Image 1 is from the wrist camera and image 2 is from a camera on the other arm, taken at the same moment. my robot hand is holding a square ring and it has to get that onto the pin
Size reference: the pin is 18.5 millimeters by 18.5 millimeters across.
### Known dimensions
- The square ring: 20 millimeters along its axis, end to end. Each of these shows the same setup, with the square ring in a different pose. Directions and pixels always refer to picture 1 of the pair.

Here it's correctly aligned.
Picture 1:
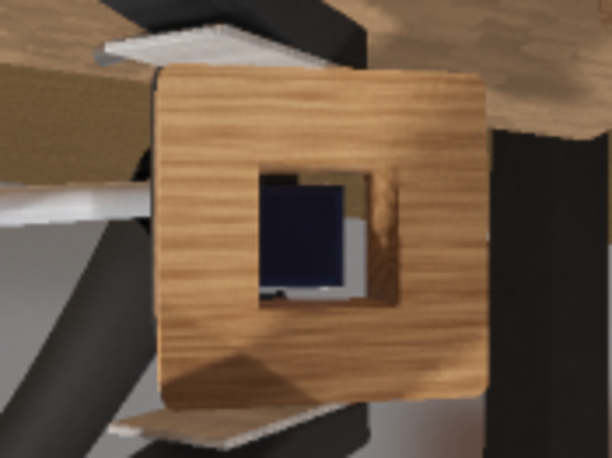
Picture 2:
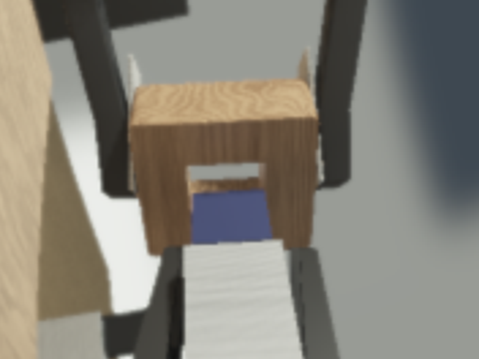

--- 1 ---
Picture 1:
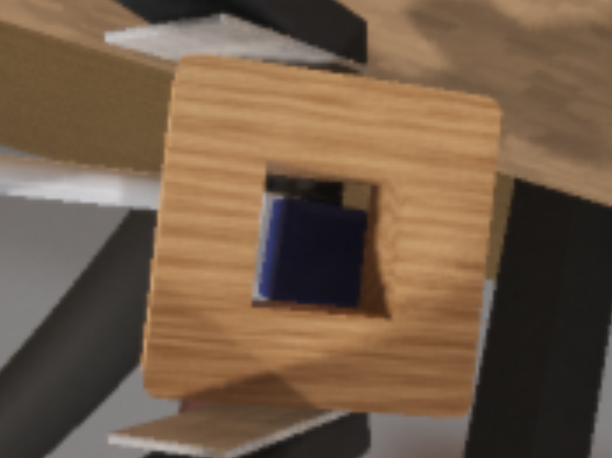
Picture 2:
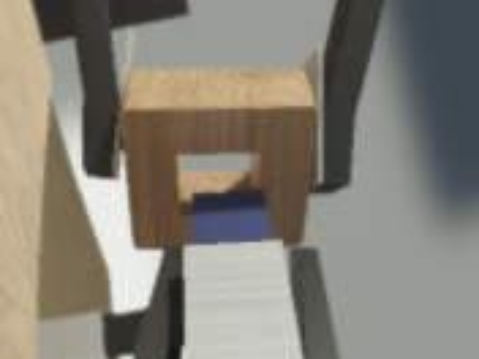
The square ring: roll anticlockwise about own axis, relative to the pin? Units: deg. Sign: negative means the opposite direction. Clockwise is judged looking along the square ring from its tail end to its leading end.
+2.9
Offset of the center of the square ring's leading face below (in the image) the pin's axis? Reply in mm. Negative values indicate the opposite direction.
-3.1
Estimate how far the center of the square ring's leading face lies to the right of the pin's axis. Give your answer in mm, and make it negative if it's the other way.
-5.9
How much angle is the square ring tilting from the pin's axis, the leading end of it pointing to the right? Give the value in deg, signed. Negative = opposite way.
-0.6
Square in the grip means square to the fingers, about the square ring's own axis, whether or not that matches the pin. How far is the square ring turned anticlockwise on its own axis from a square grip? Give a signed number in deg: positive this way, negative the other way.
-6.6
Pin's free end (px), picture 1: [333, 258]
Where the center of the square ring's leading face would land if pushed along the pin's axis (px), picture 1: [300, 240]
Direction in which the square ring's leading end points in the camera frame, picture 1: [-0.22, 0.00, 0.98]
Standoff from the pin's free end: 3.7 mm

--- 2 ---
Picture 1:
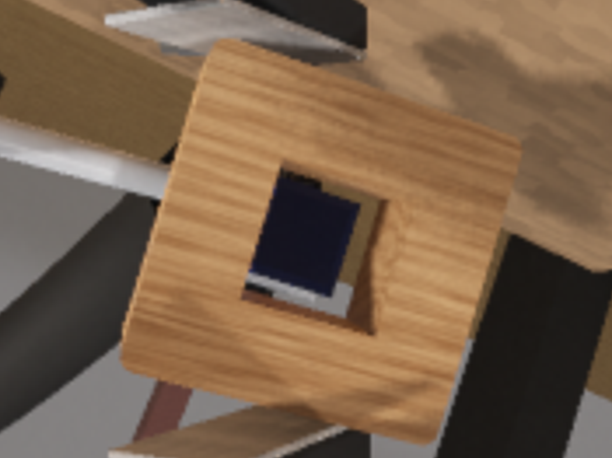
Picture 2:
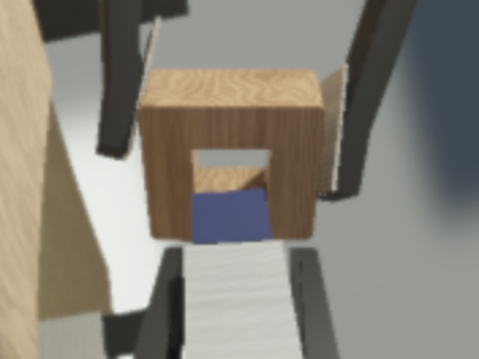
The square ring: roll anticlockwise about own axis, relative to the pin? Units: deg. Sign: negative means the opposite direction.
+1.5
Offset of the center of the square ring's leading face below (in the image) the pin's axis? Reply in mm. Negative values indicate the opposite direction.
+0.9
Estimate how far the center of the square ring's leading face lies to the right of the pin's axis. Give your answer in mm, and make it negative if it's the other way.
-1.9
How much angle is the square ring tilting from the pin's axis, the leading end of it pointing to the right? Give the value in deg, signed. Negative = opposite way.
+0.3
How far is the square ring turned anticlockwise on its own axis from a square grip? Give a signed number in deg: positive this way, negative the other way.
-16.8
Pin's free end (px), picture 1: [302, 235]
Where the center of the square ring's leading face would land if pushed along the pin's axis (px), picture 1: [292, 241]
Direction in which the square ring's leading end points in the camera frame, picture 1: [-0.21, -0.06, 0.98]
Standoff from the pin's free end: 11.5 mm

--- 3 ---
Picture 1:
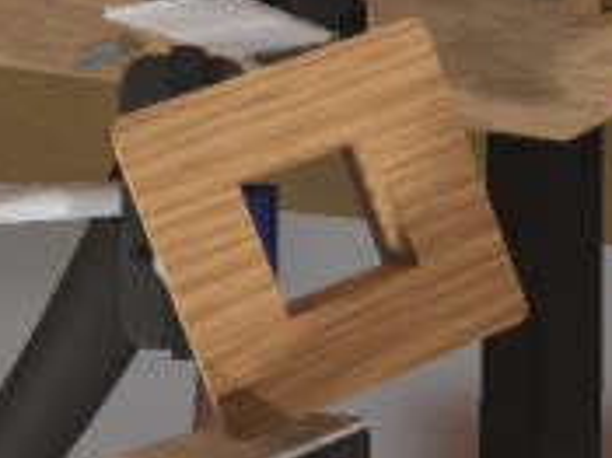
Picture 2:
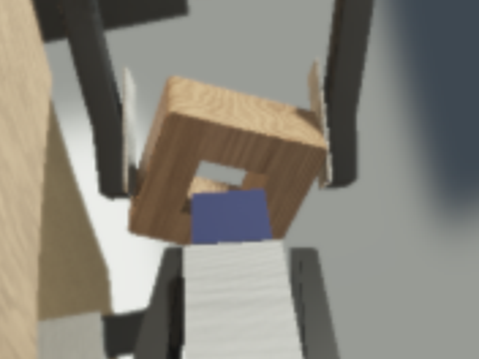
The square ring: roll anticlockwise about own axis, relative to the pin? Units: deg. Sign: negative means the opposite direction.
+20.5
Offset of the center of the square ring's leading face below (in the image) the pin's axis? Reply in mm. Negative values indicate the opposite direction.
-0.6
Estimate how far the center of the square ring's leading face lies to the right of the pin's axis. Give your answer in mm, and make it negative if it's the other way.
+10.2
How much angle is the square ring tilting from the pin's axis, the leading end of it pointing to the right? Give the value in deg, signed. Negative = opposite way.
-0.1
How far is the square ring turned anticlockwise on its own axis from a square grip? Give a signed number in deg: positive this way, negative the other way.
+20.5
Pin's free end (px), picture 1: [231, 232]
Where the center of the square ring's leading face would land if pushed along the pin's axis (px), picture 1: [285, 229]
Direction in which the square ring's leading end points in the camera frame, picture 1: [-0.22, 0.02, 0.98]
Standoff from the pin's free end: 18.9 mm

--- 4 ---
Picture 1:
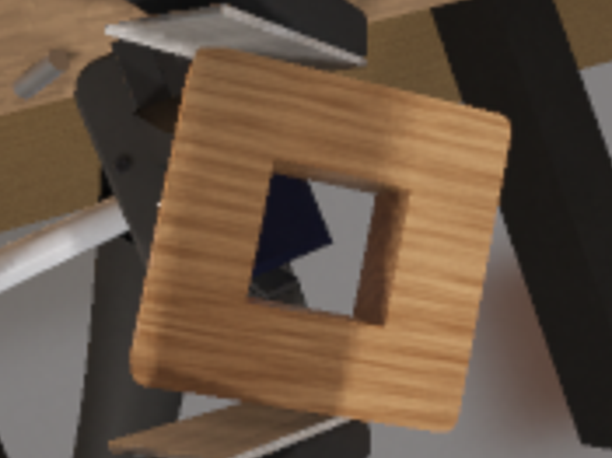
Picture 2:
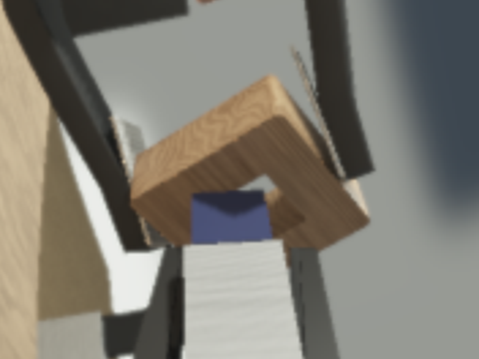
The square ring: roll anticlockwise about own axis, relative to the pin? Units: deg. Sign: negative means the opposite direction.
-33.6
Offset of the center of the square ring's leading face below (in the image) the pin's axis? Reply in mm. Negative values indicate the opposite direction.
+5.0
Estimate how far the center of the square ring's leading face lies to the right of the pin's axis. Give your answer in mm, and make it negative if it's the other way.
+6.2
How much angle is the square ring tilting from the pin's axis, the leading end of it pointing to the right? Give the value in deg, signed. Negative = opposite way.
0.0
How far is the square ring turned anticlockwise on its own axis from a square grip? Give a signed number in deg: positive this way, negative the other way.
-11.6
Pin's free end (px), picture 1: [266, 213]
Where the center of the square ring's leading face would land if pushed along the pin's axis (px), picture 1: [302, 243]
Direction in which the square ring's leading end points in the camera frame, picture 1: [-0.22, 0.00, 0.98]
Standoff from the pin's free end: 1.8 mm
